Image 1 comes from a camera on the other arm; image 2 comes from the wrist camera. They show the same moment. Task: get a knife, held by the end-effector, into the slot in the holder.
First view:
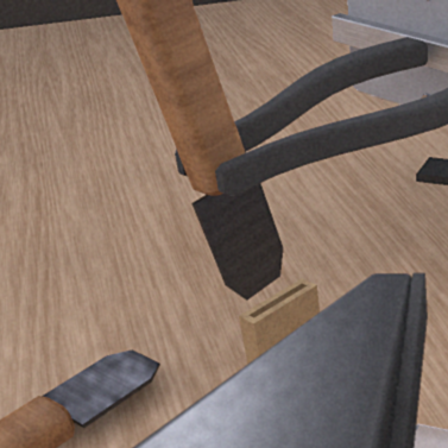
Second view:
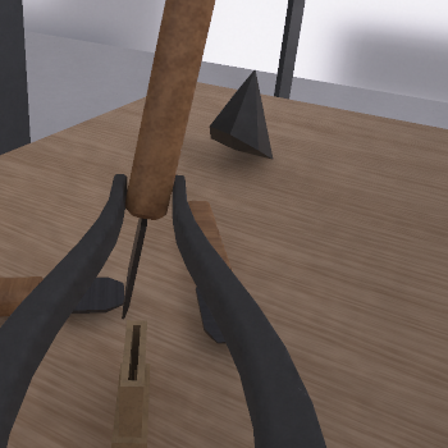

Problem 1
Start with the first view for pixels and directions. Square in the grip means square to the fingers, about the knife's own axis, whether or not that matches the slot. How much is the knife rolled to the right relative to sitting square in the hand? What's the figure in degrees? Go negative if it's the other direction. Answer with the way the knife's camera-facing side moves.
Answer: 1

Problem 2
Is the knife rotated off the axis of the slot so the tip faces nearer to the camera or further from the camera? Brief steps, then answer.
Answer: If it were straight, the knife would be seen about 59° from end-on
It's seen about 62° from end-on
Its upper end leans 62 - 59 = 3° further from the camera, so its tip points nearer to the camera
Answer: nearer

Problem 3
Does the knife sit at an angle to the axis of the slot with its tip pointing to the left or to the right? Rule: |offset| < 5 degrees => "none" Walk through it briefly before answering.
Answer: Tip at (263, 288)
50 mm back along its center line: (206, 137)
If it were straight, that would be at (238, 134)
The difference has a component of 32.5 px to the left
At about 3.67 px/mm, that's 32.5 / 3.67 = 8.9 mm
Its upper end leans asin(8.9 / 50) = 10° that way, so its tip points to the right
Answer: right

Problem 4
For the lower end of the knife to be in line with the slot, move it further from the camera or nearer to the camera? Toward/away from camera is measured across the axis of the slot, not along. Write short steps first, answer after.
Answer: The first view: tip at (263, 288), slot at (278, 300)
The second view: tip at (124, 306), slot at (134, 350)
Let g be the gap along the axis, d the offset away from the first view's camera, and s the offset to the right in the first view
s ≈ -4.3 mm
In the first view it looks 4.4 mm out along the axis: 0.84 g + 0.54 d + 0.01 s = 4.4
In the second view it looks 14.2 mm out along the axis: 0.71 g - 0.45 d - 0.54 s = 14.2
Solving: g = 11.0 mm, d = -9.0 mm
Answer: further
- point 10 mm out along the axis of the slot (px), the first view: (274, 274)
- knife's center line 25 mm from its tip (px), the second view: (138, 240)
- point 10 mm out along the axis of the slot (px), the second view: (135, 327)
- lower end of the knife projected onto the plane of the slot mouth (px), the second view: (123, 331)
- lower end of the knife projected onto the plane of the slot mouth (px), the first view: (267, 316)

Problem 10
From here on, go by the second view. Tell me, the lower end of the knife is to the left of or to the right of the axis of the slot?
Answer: left

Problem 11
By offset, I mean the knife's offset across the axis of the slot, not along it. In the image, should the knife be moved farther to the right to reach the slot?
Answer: Yes
